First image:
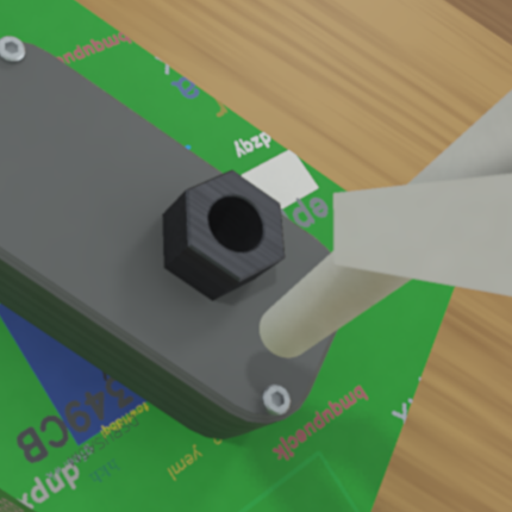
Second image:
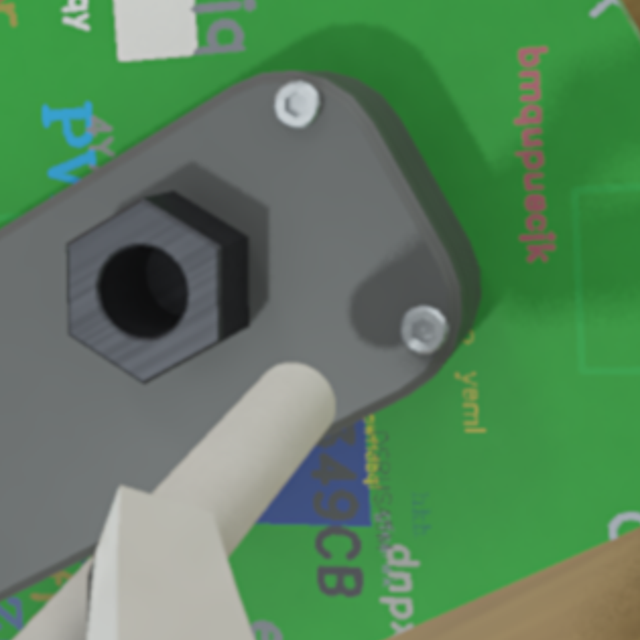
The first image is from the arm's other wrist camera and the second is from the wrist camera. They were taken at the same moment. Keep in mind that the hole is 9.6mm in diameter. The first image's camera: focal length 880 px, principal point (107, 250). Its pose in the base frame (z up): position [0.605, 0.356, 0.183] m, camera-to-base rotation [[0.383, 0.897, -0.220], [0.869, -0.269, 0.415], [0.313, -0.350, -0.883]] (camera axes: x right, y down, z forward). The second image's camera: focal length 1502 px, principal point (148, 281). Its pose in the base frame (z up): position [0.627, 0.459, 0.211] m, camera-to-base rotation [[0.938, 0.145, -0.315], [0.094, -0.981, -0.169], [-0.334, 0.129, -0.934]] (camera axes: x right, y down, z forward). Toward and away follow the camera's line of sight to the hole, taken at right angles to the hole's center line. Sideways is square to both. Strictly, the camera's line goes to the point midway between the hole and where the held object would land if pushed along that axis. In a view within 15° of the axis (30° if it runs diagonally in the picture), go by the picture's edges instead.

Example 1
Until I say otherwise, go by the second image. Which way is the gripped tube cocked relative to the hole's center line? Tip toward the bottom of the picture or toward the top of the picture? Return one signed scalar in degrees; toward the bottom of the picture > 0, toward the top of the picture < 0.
-6

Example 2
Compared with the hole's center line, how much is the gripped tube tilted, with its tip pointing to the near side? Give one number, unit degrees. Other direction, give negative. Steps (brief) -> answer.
Tip at (295, 401)
20 mm back along its center line: (220, 490)
If it were straight, that would be at (235, 452)
The difference has a component of 33.5 px to the far side
At about 11.56 px/mm, that's 33.5 / 11.56 = 2.9 mm
Its tail end leans asin(2.9 / 20) = 8° that way, so its tip points to the near side
Final answer: 8

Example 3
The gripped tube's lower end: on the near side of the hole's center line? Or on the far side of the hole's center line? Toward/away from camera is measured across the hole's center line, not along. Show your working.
The second image: tip at (295, 401), hole at (141, 292)
The first image: tip at (285, 331), hole at (236, 223)
Let g be the gap along the axis, d the offset away from the second image's camera, and s the offset downward in the second image
s ≈ 16.6 mm
In the second image it looks -9.4 mm out along the axis: 0.36 g + 0.92 d - 0.14 s = -9.4
In the first image it looks -4.7 mm out along the axis: 0.58 g - 0.26 d - 0.77 s = -4.7
Solving: g = 8.9 mm, d = -11.2 mm
Final answer: Near side

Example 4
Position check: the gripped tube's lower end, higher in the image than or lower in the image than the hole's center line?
Lower
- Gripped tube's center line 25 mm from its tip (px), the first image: (357, 274)
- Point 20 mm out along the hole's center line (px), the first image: (301, 168)
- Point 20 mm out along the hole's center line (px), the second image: (65, 323)
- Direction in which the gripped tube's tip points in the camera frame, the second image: [0.39, -0.29, 0.87]
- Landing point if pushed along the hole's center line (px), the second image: (318, 383)
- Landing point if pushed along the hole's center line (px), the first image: (256, 347)

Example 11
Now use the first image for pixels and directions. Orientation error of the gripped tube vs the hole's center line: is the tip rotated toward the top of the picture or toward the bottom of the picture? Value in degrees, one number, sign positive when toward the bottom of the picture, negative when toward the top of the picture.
5

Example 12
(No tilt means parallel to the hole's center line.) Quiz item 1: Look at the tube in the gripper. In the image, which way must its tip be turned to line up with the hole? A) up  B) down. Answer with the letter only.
A
